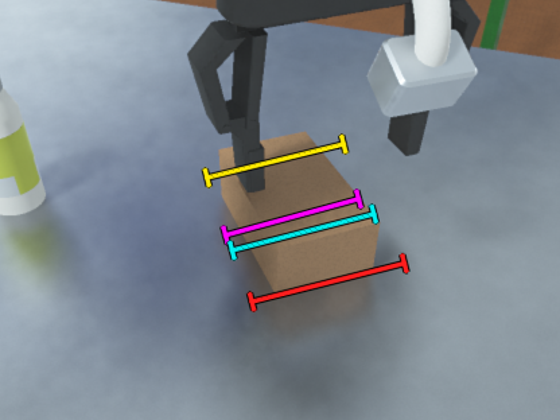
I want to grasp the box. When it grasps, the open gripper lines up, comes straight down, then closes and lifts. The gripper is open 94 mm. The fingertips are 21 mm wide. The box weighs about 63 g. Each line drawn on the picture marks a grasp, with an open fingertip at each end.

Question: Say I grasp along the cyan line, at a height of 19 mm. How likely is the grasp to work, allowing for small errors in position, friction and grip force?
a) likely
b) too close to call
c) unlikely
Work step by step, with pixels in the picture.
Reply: Open fingertips: (232, 250) and (373, 214)
Way in: clear.
The fingers overlap it by 19 mm from their tips.
Width at the pads: 62 mm
Once gripped, the pads press on it head-on.
Weight: about 63 g
Center of mass: (292, 208), 24 mm horizontally from the middle of where it's gripped
The pads can hold that.
Answer: a
